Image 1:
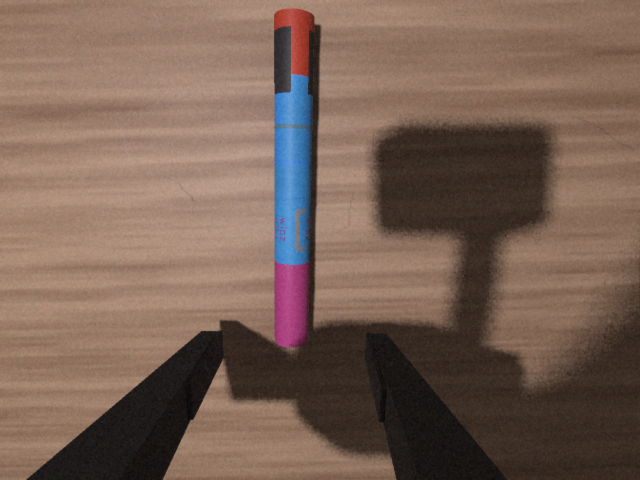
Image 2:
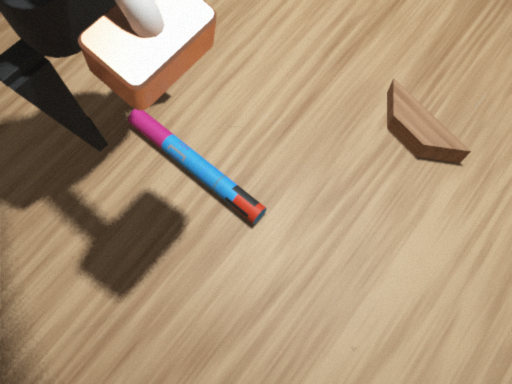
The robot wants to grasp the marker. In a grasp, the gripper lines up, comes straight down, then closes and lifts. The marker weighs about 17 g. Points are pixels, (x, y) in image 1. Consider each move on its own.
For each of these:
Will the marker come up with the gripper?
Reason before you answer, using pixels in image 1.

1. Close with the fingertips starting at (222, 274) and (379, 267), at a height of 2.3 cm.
Way in: clear.
Between the pads: nothing. They close 0.7 cm short of it.
Answer: No

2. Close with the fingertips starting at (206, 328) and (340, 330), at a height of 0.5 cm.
Way in: clear.
The fingers overlap it by 1.1 cm from their tips.
Width at the pads: 1.6 cm
Once gripped, the pads press on it head-on.
Weight: about 17 g
Center of mass: (292, 195), 6.6 cm horizontally from the middle of where it's gripped
The pads can hold that.
Answer: Yes

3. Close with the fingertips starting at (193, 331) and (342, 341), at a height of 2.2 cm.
Way in: clear.
Between the pads: nothing. They close 0.5 cm short of it.
Answer: No
